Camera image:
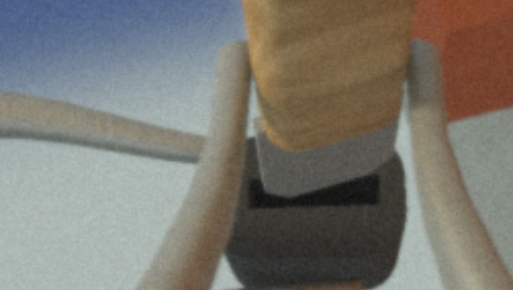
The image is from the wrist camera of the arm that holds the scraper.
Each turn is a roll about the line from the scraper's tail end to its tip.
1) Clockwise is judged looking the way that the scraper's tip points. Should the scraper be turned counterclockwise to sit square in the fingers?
No
